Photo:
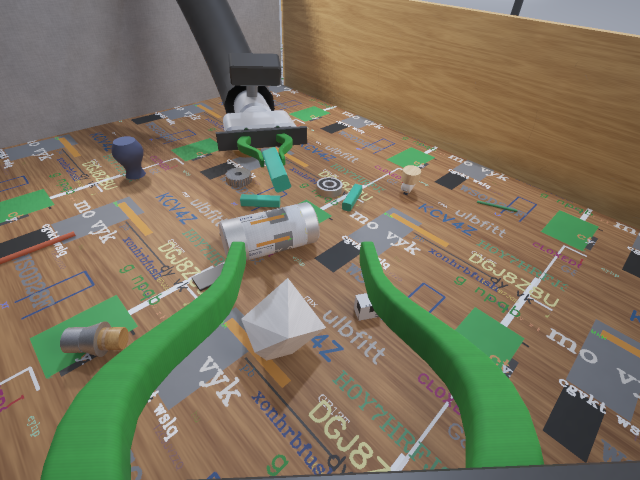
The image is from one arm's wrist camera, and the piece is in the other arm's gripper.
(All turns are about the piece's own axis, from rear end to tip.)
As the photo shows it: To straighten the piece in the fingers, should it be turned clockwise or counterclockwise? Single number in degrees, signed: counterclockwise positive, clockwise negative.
-17
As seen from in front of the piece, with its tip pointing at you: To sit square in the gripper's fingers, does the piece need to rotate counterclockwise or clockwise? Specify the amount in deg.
clockwise, 17°
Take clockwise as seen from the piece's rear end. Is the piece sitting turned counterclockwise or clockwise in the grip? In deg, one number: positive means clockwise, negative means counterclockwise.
+17
